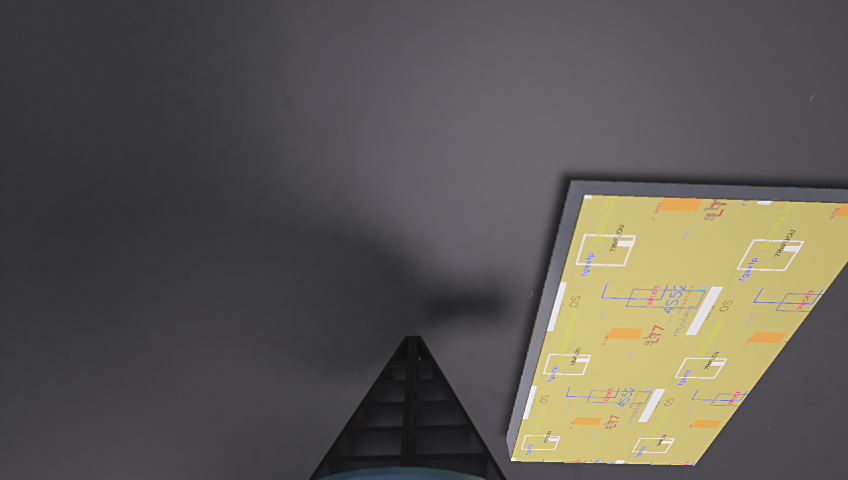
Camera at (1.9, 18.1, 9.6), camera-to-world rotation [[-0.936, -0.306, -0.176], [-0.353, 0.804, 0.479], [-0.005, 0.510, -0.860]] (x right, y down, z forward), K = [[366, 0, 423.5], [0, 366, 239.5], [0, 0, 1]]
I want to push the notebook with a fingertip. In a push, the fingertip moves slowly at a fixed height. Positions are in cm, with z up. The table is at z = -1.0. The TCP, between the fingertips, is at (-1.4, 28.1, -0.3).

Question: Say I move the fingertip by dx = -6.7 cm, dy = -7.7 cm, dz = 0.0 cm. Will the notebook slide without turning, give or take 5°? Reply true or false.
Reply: false

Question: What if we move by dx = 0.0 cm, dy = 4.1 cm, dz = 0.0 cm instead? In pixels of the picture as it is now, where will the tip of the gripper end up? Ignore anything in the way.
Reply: (382, 407)
